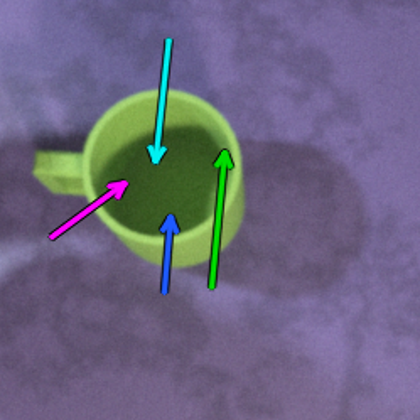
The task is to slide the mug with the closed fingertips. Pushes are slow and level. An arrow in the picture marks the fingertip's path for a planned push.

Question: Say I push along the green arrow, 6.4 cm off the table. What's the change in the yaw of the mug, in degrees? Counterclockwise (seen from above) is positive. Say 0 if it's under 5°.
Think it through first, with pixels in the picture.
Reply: The push goes from [211, 287] to [224, 152].
In the picture, it goes mostly up.
The center of mass is at [160, 185]. Projected to the push's height, it's at [153, 173].
The push's line passes right of the center of mass.
Pushing up, right of the center of mass, turns it counterclockwise.
Answer: 38
